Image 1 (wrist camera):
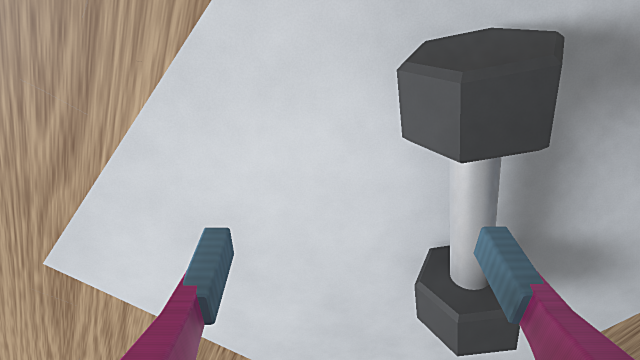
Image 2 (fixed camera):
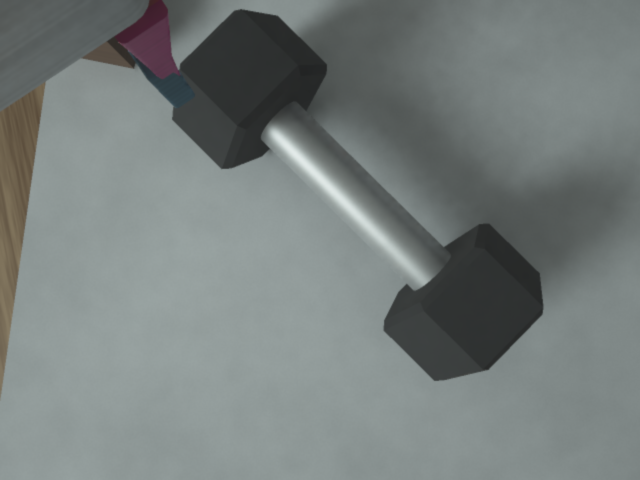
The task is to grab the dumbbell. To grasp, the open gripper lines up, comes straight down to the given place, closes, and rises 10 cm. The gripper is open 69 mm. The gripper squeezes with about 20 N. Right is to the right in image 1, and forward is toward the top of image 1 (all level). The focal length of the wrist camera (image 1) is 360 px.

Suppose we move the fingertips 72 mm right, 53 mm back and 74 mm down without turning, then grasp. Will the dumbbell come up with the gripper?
No
